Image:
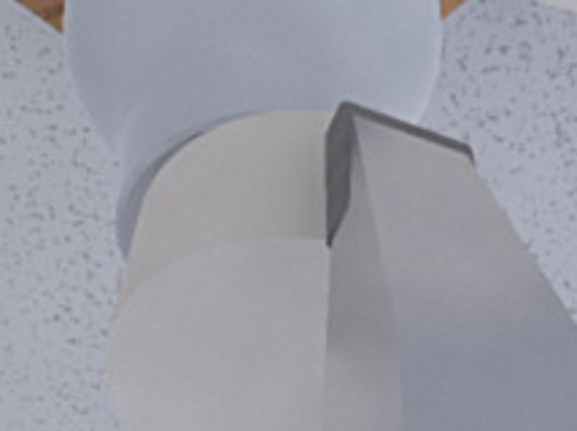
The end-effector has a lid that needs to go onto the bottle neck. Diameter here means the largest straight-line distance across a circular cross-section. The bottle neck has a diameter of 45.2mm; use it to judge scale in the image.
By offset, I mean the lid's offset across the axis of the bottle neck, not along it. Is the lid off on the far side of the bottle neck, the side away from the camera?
No

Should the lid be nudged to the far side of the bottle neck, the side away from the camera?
Yes

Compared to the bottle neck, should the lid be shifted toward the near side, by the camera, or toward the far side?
Toward the far side, 4 mm.

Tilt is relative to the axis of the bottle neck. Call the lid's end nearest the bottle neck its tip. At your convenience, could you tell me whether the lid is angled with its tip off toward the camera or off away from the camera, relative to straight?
Away

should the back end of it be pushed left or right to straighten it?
right

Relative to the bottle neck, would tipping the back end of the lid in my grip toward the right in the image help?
Yes

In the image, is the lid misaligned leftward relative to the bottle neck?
No

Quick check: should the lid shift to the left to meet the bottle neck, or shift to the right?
It should shift to the left.

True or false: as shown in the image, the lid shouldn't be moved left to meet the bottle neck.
False
